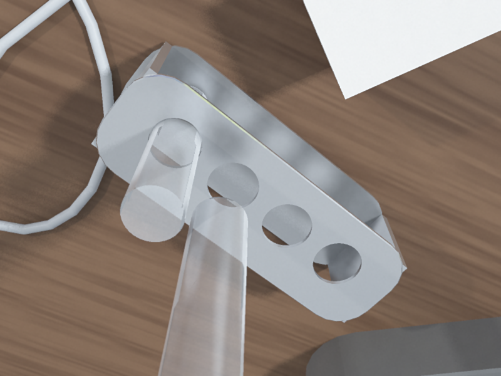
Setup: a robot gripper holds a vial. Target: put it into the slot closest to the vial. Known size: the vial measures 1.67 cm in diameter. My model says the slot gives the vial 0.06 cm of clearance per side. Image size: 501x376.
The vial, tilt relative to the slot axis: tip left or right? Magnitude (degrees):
0.4° right
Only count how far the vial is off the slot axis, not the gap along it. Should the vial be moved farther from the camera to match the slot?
Yes
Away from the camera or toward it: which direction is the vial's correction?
Away from the camera.
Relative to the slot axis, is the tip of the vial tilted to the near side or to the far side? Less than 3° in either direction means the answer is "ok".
ok
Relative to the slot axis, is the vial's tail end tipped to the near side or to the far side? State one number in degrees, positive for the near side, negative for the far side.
-0.1
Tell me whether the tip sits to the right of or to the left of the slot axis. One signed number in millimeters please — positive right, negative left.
-3
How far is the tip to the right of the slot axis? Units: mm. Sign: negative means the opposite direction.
-3
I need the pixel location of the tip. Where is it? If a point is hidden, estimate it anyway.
(219, 220)
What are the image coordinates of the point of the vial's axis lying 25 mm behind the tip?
(213, 269)
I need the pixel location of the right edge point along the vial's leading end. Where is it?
(245, 222)
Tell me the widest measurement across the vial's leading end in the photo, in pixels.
51
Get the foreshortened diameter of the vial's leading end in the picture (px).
44
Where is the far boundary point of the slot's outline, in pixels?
(230, 209)
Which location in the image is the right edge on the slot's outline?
(259, 188)
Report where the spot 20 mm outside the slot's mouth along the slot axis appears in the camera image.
(230, 215)
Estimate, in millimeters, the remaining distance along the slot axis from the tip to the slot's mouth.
29 mm
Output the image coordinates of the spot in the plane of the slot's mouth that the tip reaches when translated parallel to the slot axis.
(224, 177)
